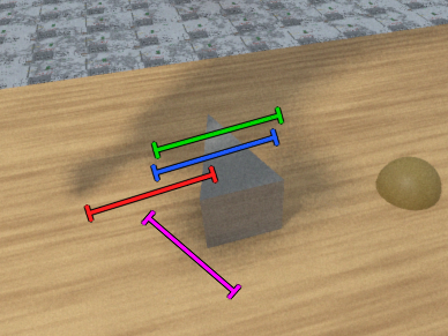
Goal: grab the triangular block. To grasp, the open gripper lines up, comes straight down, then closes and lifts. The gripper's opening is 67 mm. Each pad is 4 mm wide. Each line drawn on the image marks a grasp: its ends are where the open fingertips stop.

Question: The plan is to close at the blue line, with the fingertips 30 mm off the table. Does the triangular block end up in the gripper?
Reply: Yes
